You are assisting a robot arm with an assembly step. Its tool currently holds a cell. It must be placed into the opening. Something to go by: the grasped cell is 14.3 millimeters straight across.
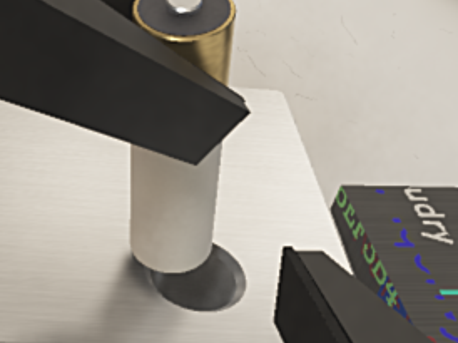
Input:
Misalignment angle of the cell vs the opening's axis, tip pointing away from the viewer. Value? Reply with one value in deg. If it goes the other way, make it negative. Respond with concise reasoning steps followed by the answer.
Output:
Tip at [170, 242]
30 mm back along its center line: [177, 115]
If it were straight, that would be at [212, 106]
The difference has a component of 14.5 px toward the viewer
At about 3.73 px/mm, that's 14.5 / 3.73 = 3.9 mm
Its tail end leans asin(3.9 / 30) = 7° that way, so its tip points away from the viewer
Final answer: 7
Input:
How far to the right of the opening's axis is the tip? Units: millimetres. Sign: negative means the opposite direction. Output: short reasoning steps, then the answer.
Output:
Tip at [170, 242], opening at [195, 272]
Gap along the axis ≈ 3.7 mm
Pushed straight in, it lands at [166, 257]
Its miss has a component of 32.4 px to the left
Scale that way ≈ 5.74 px/mm
Offset = 32.4 / 5.74 = 5.6 mm
Final answer: -5.6
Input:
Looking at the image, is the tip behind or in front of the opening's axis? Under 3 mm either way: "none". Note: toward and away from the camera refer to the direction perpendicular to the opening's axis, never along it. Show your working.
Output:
Tip at [170, 242], opening at [195, 272]
Gap along the axis ≈ 3.7 mm
Pushed straight in, it lands at [166, 257]
Its miss has a component of 5.4 px away from the viewer
Scale that way ≈ 3.89 px/mm
Offset = 5.4 / 3.89 = 1.4 mm
Final answer: none
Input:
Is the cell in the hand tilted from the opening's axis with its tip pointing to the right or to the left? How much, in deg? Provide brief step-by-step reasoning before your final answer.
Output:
Tip at [170, 242]
30 mm back along its center line: [177, 115]
If it were straight, that would be at [212, 106]
The difference has a component of 29.6 px to the left
At about 6.55 px/mm, that's 29.6 / 6.55 = 4.5 mm
Its tail end leans asin(4.5 / 30) = 9° that way, so its tip points to the right
Final answer: Right, 9°
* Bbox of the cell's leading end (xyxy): [129, 212, 211, 274]
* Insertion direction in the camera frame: [-0.11, 0.74, 0.66]
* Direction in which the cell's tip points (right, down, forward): [0.08, 0.70, 0.71]
